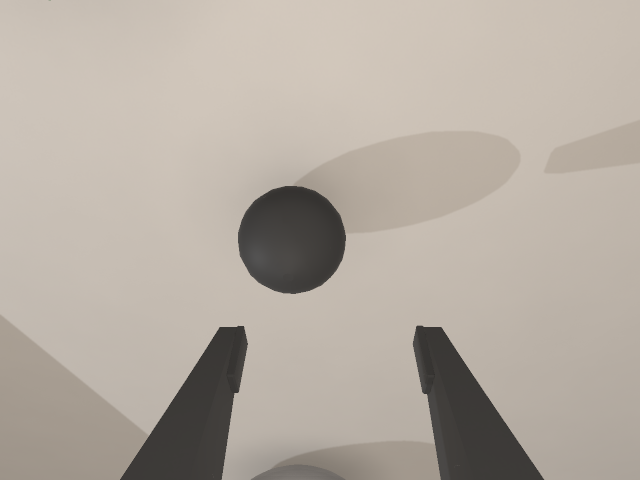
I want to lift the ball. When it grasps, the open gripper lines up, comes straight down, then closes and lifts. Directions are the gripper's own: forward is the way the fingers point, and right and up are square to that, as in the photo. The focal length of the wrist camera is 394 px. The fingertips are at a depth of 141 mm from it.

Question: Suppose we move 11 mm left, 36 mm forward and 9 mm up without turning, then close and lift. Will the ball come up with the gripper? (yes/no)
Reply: yes

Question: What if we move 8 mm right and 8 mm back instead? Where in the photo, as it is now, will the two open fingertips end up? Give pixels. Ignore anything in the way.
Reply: [266, 353] and [442, 353]

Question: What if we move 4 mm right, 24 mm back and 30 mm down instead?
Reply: [258, 440] and [425, 441]
